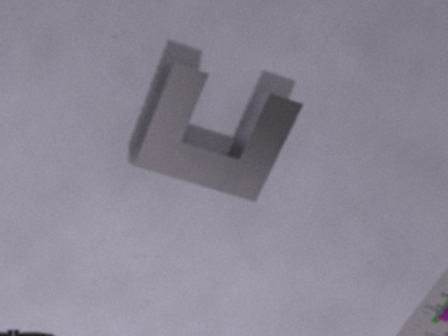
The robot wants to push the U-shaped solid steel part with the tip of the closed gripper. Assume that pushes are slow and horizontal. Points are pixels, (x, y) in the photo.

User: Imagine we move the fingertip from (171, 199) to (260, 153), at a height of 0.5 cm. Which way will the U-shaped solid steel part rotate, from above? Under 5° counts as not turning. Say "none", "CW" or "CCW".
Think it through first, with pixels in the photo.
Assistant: In the photo, it goes mostly right.
The center of mass is at (207, 141).
The push's line passes below the center of mass.
Pushing right, below the center of mass, turns it counterclockwise.
Answer: CCW
